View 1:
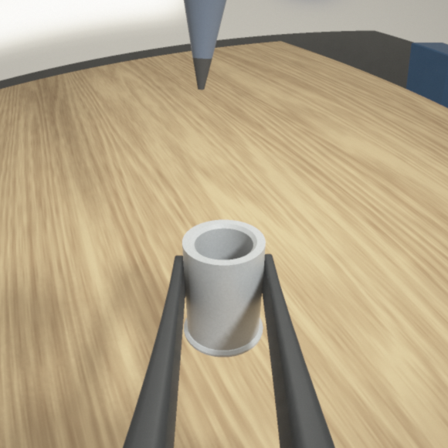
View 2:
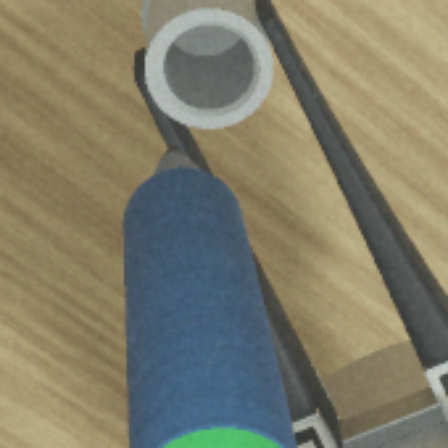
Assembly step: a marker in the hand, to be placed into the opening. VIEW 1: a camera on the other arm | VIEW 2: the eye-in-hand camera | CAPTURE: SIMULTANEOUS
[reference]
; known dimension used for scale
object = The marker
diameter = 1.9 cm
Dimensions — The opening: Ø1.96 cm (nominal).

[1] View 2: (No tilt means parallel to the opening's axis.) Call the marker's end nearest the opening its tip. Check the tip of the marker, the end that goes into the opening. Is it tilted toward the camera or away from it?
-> Away from it
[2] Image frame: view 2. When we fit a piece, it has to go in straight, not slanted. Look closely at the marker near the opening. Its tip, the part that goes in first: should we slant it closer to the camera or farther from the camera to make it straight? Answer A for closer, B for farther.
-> A
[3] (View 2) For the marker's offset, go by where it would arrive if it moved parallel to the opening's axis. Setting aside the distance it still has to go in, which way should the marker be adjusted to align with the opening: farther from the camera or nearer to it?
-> Farther
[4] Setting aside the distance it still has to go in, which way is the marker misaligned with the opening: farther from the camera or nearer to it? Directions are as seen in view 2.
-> Nearer
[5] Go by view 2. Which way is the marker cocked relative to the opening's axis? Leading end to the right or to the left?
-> Left
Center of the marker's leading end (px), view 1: (201, 89)
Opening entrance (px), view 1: (223, 240)
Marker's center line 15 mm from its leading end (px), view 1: (203, 38)
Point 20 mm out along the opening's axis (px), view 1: (223, 185)
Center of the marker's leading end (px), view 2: (172, 149)
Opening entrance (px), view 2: (209, 69)
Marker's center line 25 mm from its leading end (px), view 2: (179, 196)
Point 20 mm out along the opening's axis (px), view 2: (211, 103)
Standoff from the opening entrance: 49 mm
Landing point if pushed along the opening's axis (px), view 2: (172, 61)
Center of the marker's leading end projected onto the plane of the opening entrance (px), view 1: (205, 232)
